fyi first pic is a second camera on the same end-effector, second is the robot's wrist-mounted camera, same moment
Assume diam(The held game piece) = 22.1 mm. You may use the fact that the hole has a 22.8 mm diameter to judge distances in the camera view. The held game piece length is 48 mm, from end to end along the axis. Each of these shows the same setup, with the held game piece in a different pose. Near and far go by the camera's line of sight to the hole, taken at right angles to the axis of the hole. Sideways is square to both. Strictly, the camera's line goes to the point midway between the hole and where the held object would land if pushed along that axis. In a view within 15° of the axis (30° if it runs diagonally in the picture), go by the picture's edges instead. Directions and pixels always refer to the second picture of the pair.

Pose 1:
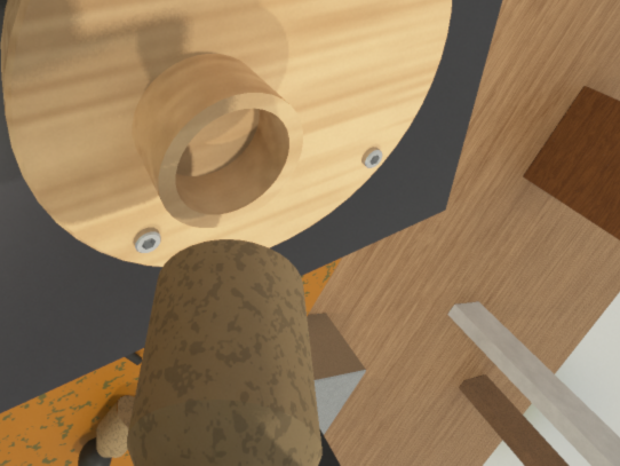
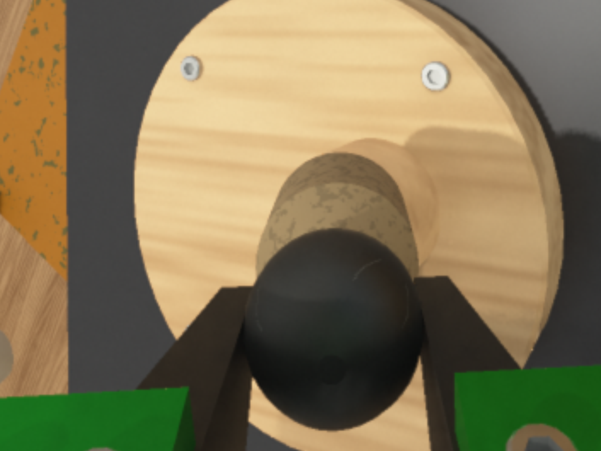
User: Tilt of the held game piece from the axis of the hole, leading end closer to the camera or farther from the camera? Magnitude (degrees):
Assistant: farther, 24°
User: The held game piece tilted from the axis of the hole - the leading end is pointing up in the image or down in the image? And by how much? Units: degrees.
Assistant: up, 14°
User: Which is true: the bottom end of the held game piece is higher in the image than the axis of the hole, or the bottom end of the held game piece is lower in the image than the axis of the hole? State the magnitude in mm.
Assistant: higher, 1.6 mm
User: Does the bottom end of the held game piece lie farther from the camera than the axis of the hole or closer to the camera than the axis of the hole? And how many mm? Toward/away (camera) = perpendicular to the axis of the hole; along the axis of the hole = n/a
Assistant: closer, 12.1 mm
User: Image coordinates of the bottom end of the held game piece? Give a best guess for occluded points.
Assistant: (339, 219)

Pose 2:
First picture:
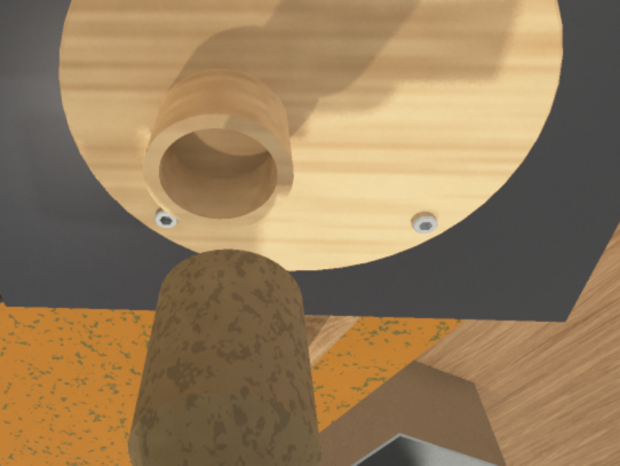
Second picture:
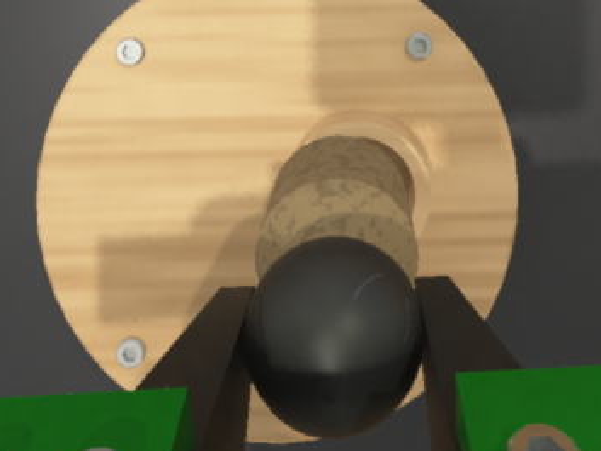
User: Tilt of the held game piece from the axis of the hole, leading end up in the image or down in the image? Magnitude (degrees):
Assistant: up, 6°
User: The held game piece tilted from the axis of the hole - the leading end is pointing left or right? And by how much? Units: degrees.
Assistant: 0°
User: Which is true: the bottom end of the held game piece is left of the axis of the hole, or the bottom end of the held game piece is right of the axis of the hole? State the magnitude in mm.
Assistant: left, 3.2 mm
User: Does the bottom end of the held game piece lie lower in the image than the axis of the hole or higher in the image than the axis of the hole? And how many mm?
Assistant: higher, 5.0 mm
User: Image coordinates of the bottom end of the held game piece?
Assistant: (339, 200)

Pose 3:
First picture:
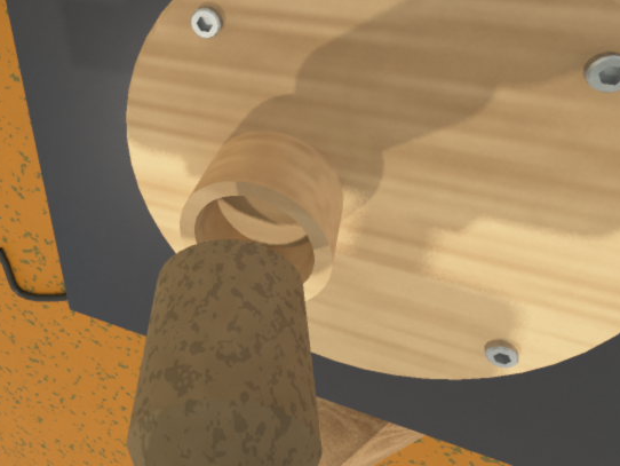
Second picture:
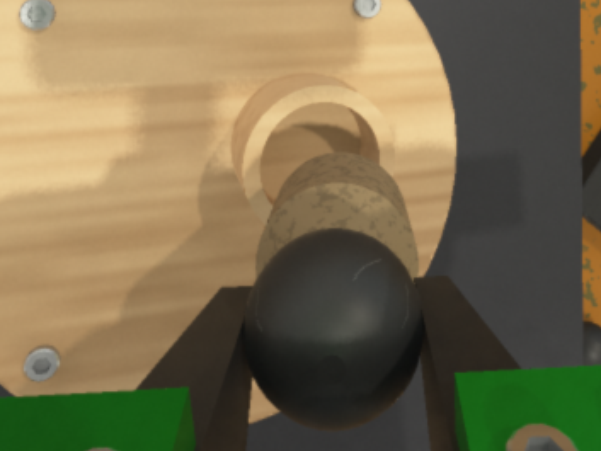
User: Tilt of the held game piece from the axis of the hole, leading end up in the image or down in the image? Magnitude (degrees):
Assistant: down, 3°
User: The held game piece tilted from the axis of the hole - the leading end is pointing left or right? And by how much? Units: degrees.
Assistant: right, 17°
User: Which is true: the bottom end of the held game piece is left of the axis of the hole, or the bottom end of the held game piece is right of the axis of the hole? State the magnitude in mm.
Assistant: left, 0.4 mm
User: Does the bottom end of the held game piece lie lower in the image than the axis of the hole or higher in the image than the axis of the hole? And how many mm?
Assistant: lower, 5.4 mm
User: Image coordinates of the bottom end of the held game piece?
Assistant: (339, 219)

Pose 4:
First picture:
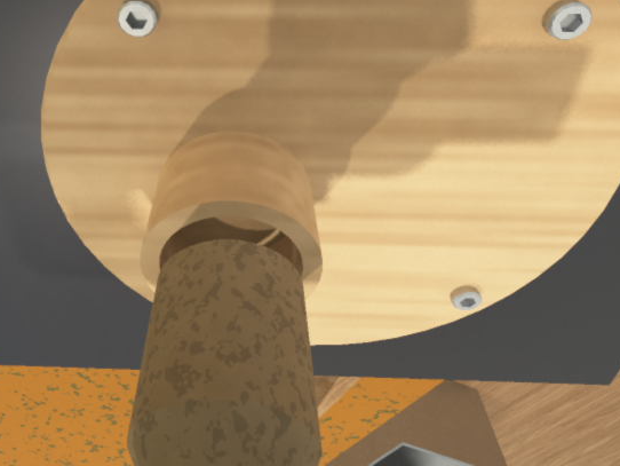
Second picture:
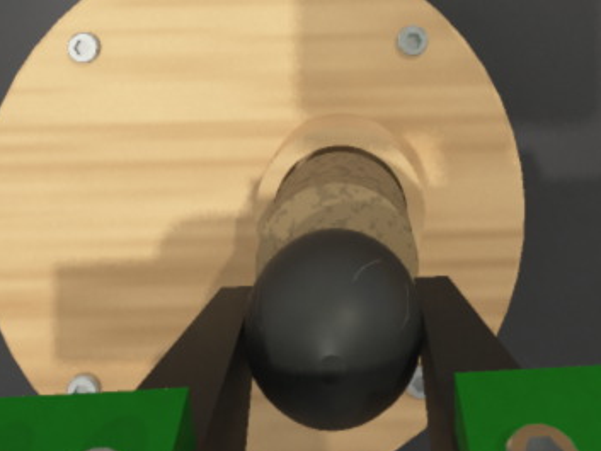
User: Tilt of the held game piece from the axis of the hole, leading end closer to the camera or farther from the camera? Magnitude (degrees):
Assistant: 0°
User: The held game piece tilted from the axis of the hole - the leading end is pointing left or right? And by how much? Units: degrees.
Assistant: 0°
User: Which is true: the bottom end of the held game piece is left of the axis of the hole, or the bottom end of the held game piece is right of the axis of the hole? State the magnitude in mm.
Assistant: 0.0 mm
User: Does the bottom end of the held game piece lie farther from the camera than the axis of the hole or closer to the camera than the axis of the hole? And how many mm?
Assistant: 0.0 mm
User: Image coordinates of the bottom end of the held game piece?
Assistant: (339, 219)
